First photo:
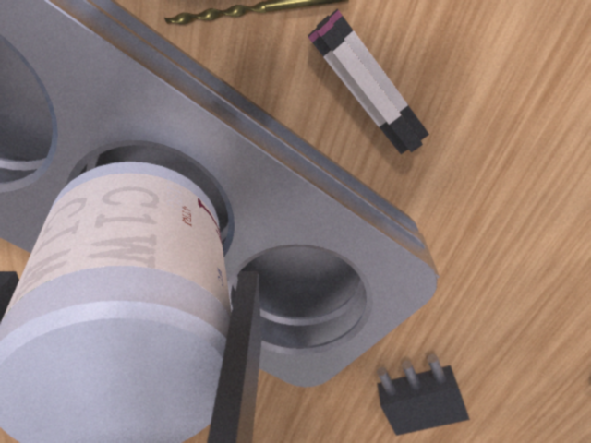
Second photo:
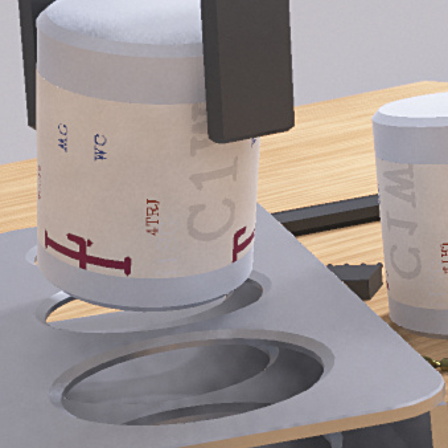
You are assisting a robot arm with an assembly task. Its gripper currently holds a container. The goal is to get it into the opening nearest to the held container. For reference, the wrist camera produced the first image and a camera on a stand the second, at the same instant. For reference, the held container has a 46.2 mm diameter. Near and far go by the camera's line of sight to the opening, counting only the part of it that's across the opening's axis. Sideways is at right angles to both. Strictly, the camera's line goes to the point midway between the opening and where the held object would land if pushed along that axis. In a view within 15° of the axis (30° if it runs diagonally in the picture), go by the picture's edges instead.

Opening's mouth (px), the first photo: (150, 219)
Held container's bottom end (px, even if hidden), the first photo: (138, 230)
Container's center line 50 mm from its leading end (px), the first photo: (121, 371)
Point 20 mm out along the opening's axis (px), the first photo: (127, 259)
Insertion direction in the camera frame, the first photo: [0.02, -0.54, 0.84]
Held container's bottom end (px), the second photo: (145, 267)
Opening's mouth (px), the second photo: (154, 296)
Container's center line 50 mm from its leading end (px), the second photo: (152, 43)
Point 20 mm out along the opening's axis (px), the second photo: (142, 206)
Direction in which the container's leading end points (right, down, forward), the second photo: [-0.07, 0.92, 0.38]
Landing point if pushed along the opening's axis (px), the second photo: (149, 295)
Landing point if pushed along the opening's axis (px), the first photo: (145, 219)

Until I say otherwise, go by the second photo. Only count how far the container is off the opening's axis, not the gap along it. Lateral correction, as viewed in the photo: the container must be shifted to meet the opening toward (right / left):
Right

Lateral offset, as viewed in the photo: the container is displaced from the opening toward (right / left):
Left

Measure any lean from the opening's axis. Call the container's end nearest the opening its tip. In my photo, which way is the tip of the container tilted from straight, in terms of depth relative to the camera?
Away from the camera

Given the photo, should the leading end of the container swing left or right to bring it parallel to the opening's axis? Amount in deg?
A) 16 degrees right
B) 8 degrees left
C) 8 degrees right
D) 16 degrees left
C

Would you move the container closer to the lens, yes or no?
Yes
